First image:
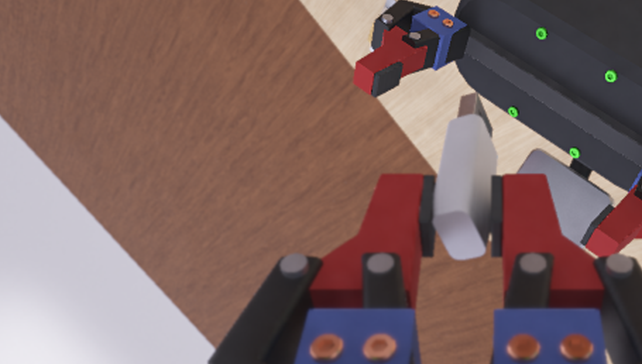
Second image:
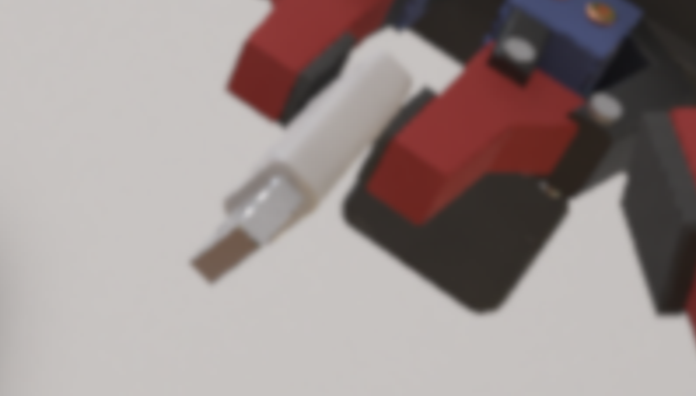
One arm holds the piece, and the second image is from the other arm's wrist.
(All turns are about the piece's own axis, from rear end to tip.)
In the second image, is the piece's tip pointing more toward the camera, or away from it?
toward
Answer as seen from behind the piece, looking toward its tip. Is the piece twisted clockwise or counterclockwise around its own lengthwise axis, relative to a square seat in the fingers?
counterclockwise
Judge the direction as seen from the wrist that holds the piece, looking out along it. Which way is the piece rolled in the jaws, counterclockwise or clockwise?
counterclockwise
